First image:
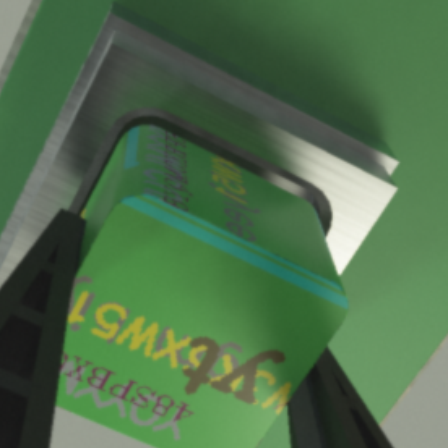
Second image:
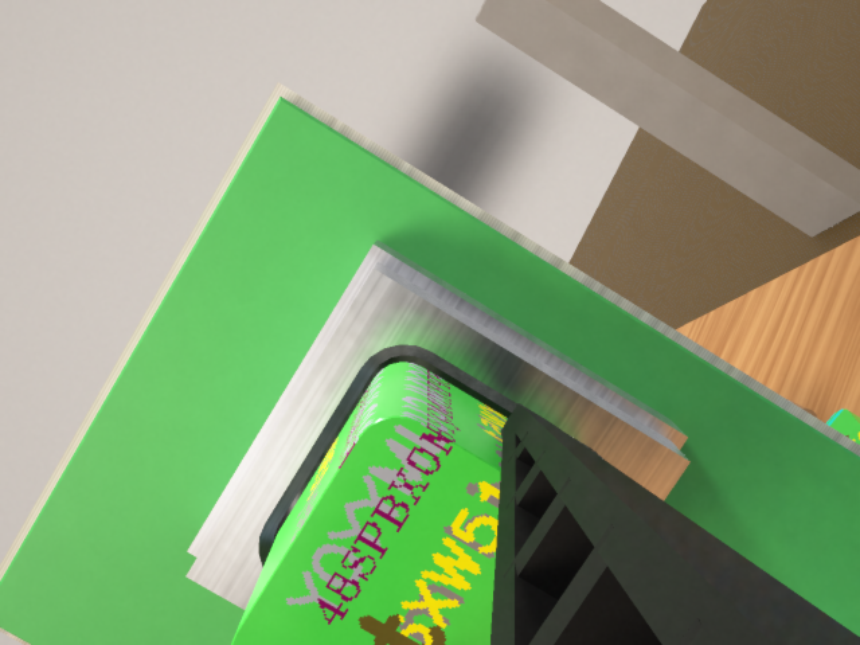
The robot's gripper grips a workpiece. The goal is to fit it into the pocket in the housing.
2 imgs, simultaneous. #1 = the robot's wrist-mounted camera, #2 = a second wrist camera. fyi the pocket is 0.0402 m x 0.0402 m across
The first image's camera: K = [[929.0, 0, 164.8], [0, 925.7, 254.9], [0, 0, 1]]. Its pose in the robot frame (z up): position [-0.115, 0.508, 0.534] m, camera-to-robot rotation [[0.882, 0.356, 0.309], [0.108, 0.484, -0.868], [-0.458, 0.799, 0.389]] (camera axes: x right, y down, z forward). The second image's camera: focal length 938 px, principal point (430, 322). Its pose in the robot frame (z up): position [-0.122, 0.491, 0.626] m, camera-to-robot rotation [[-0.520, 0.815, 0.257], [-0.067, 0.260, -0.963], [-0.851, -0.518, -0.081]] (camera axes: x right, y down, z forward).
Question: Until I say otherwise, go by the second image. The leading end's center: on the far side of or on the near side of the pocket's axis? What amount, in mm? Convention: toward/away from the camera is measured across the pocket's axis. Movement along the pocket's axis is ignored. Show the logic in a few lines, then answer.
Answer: The second image: leading end at (435, 521), pocket at (435, 519)
The first image: leading end at (181, 253), pocket at (182, 249)
Let g be the gap along the axis, d the offset away from the second image's camera, and s the offset to the right in the second image
s ≈ -0.1 mm
In the second image it looks 0.2 mm out along the axis: 0.35 g + 0.94 d = 0.2
In the first image it looks 0.6 mm out along the axis: 0.43 g - 0.06 d - 0.9 s = 0.6
Solving: g = 1.2 mm, d = -0.2 mm
Answer: 0.2 mm to the near side

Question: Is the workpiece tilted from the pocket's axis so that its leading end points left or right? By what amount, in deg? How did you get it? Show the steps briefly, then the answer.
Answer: Leading end at (435, 521)
30 mm back along its center line: (436, 611)
If it were straight, that would be at (436, 610)
The difference has a component of 0.3 px right
At about 8.25 px/mm, that's 0.3 / 8.25 = 0.0 mm
Its rear end leans asin(0.0 / 30) = 0° that way
Answer: 0°

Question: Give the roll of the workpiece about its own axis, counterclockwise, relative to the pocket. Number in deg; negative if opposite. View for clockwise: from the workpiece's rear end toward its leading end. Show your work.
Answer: Across its leading end, its midline runs from (325, 456) to (542, 584)
Matched to the pocket, that would run from (325, 456) to (542, 584)
So it's rolled about 0°
Answer: 0
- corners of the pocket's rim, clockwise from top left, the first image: (133, 106), (334, 206), (225, 373), (38, 290)
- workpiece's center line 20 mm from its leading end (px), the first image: (182, 305)
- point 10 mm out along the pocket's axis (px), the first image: (183, 274)
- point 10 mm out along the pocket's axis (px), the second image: (436, 544)
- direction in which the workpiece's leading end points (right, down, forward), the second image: [0.00, -0.15, 0.99]
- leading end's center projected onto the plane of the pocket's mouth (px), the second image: (435, 518)
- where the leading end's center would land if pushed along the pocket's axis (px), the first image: (181, 250)
